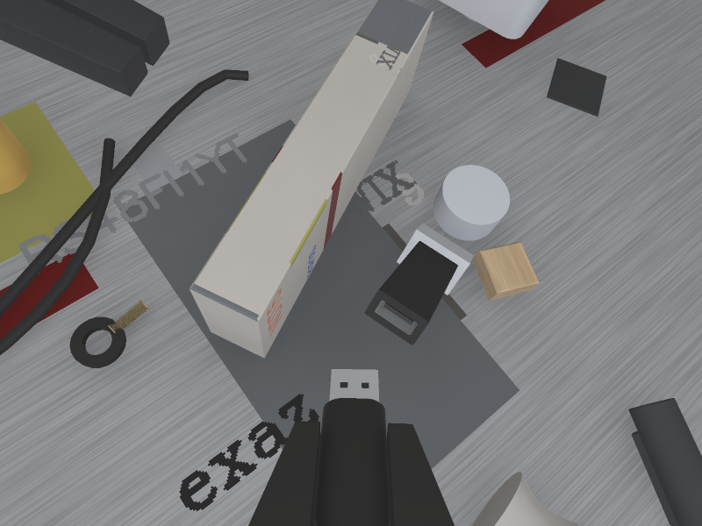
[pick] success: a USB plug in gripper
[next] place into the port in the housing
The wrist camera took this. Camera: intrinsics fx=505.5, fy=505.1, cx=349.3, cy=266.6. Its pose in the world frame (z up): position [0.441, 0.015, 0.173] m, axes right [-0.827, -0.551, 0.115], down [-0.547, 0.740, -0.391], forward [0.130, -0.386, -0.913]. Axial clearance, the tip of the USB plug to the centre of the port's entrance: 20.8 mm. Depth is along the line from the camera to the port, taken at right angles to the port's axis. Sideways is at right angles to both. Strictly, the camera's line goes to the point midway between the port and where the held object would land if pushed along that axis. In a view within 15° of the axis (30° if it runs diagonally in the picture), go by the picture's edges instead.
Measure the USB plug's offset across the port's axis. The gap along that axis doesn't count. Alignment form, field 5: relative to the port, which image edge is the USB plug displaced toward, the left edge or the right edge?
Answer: Left edge
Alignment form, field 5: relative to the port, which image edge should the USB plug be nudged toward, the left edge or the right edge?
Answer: Right edge
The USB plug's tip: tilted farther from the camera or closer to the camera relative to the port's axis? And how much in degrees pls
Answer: closer, 3 deg
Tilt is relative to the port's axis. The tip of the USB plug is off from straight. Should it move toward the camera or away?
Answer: away
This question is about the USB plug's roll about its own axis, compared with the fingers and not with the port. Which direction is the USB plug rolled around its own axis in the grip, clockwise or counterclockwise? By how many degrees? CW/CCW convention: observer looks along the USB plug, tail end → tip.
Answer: 0 deg
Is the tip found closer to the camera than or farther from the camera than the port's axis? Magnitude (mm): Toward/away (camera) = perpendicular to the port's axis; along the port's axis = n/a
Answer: farther, 9.1 mm
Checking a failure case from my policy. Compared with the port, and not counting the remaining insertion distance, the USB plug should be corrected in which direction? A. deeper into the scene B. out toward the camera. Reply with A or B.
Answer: B
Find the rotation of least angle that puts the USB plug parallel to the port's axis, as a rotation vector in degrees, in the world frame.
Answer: [3, 15, -18]
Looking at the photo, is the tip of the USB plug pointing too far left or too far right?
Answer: It's pointing too far left.
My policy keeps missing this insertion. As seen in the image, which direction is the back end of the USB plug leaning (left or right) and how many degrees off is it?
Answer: Right, 23 degrees
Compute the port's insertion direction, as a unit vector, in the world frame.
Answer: [0.00, -0.78, -0.63]
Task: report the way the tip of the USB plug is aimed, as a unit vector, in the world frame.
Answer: [0.39, -0.74, -0.54]
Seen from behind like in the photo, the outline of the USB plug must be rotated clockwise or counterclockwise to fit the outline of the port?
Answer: clockwise
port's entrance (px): [395, 317]
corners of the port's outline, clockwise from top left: [381, 299], [418, 323], [409, 335], [374, 311]
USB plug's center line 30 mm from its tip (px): [353, 479]
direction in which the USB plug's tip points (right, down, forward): [0.02, -0.55, 0.83]
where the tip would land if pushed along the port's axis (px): [379, 338]
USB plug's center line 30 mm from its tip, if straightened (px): [304, 449]
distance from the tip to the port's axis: 9.1 mm
